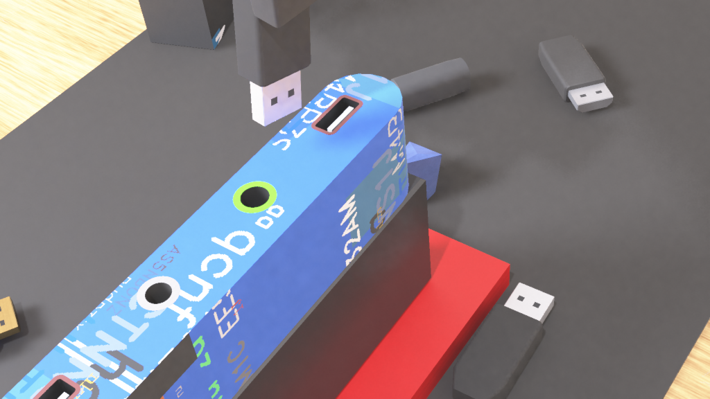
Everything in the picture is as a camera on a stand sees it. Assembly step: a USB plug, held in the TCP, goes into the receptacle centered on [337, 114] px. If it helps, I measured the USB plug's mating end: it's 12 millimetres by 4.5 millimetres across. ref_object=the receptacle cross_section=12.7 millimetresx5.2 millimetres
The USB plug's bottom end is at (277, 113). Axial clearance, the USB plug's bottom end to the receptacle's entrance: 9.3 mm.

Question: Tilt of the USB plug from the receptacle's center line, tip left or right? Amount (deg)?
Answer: left, 6°
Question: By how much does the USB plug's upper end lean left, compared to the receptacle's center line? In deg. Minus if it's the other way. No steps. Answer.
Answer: -6
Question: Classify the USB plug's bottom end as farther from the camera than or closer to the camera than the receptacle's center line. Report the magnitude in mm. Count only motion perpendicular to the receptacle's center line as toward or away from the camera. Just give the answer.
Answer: closer, 7 mm
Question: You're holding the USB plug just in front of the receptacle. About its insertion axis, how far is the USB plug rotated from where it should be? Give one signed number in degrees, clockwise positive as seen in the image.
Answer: +10°
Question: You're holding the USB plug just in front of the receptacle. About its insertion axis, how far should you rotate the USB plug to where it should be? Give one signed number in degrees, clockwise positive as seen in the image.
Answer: -10°
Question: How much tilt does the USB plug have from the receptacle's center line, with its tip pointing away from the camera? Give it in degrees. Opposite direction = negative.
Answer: -8
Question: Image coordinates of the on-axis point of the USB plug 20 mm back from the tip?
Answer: (273, 39)
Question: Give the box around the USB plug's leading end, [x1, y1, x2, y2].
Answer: [252, 101, 302, 127]
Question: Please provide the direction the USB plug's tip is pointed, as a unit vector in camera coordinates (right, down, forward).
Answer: [0.00, 0.80, 0.60]
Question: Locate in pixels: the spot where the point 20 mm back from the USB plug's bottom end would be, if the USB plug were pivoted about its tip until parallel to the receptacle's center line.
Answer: (264, 46)
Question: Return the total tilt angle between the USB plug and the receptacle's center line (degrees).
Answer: 10°
